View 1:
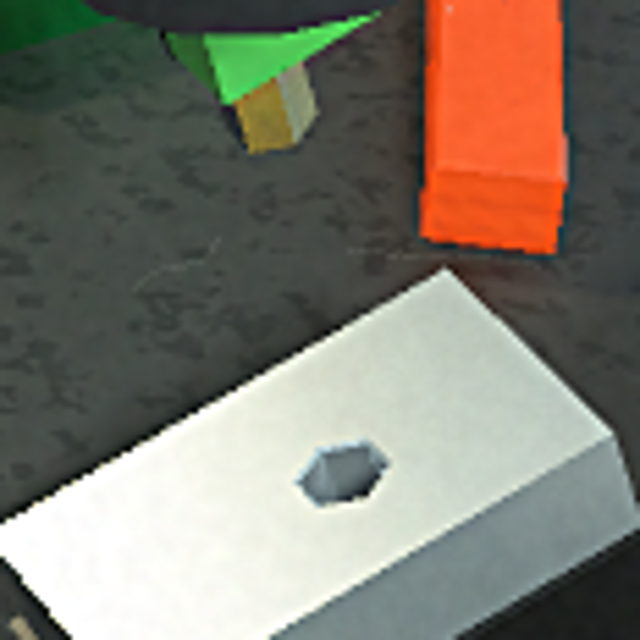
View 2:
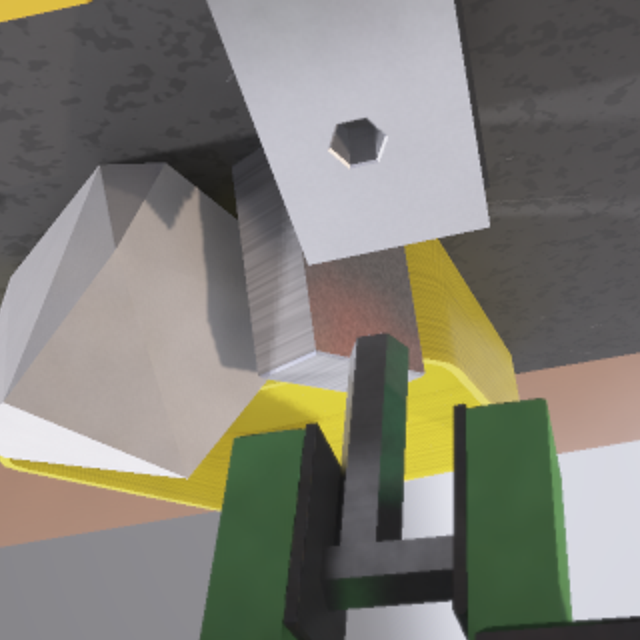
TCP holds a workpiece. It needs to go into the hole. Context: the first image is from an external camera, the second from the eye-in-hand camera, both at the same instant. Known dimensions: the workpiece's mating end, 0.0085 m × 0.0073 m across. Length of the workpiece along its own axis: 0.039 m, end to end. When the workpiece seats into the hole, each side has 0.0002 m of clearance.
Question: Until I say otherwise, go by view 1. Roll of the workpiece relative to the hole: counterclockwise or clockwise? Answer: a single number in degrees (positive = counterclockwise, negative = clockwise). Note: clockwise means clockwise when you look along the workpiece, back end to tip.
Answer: +3
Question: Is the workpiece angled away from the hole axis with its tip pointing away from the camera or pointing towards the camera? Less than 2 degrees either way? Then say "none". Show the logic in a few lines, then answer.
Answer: If it were straight, the workpiece would be seen about 54° from end-on
It's seen about 48° from end-on
Its back end leans 54 - 48 = 6° towards the camera, so its tip points away from the camera
=> Away
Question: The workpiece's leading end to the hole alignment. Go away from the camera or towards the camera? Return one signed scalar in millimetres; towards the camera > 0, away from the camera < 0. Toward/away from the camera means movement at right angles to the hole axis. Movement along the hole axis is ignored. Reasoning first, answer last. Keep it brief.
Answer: View 1: tip at (273, 125), hole at (342, 472)
View 2: tip at (379, 349), hole at (357, 143)
Let g be the gap along the axis, d the offset away from view 1's camera, and s the offset to the right in view 1
s ≈ 5.0 mm
In view 1 it looks 31.6 mm out along the axis: 0.77 g + 0.64 d = 31.6
In view 2 it looks 0.8 mm across the axis (right is positive): 1.0 d - 0.1 s = 0.8
Solving: g = 40.0 mm, d = 1.3 mm
=> +1.3
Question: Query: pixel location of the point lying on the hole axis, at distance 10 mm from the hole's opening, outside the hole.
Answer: (314, 396)
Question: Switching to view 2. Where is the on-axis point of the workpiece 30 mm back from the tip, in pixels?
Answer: (367, 539)
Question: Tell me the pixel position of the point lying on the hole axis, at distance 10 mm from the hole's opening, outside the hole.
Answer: (360, 182)
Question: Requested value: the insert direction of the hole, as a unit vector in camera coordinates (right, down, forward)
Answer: [-0.07, -0.81, 0.59]
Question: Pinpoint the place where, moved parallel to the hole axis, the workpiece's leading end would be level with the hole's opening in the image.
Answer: (365, 169)
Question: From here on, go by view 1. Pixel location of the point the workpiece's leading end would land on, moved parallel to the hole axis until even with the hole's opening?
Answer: (387, 446)
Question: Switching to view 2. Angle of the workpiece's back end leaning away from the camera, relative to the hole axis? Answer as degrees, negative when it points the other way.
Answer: +1
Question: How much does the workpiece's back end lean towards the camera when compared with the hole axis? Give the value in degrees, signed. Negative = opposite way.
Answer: -1
